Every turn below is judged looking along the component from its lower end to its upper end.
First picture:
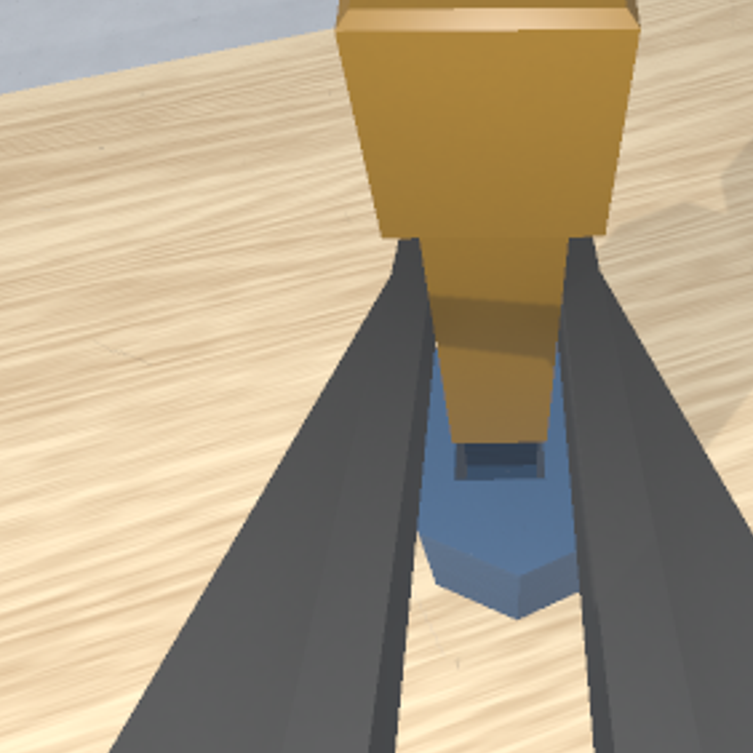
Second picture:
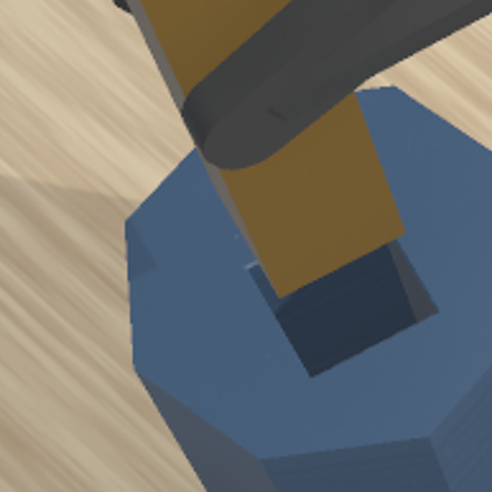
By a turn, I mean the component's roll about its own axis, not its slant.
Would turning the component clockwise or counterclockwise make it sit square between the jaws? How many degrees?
0°
